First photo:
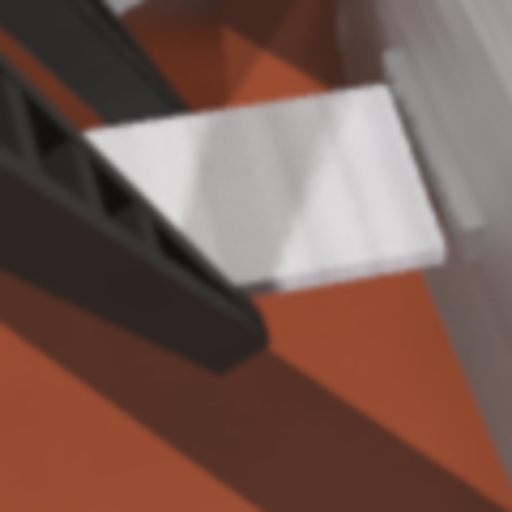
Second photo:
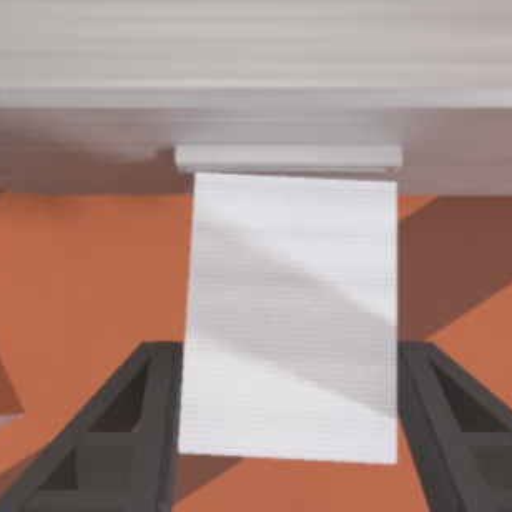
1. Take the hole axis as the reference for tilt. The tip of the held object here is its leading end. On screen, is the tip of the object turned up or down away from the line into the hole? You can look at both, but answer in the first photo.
down

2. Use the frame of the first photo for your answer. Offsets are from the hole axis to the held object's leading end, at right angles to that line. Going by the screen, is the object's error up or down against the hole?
The error is down on the screen.
